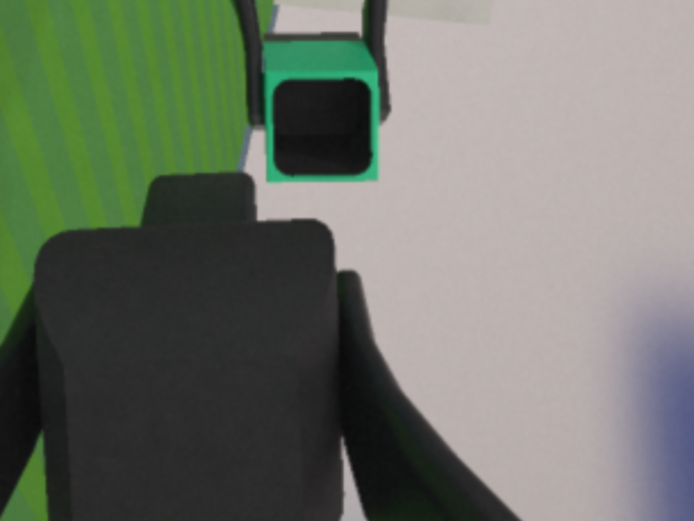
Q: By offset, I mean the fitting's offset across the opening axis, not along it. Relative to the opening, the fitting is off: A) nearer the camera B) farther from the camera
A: B

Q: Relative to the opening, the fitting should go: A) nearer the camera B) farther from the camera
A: A

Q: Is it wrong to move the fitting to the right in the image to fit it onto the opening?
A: No

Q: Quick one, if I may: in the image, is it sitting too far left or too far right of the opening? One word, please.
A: left
